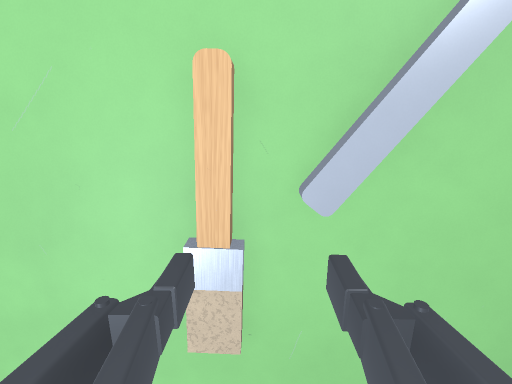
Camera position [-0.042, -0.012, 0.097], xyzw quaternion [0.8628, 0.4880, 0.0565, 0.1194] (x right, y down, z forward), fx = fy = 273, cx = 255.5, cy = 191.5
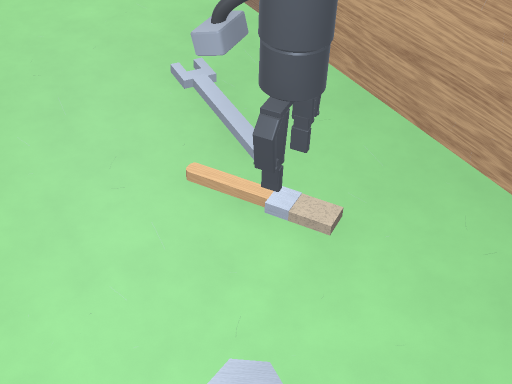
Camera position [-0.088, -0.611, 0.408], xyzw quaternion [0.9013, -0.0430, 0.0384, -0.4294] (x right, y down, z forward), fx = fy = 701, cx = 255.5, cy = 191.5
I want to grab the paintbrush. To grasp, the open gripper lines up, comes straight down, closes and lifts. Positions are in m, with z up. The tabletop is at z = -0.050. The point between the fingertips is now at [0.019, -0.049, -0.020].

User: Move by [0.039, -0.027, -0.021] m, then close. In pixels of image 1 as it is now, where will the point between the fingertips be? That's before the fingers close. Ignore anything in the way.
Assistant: [255, 321]

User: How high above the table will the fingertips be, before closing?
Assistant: 0.009 m

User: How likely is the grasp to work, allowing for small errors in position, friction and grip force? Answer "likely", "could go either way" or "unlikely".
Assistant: unlikely
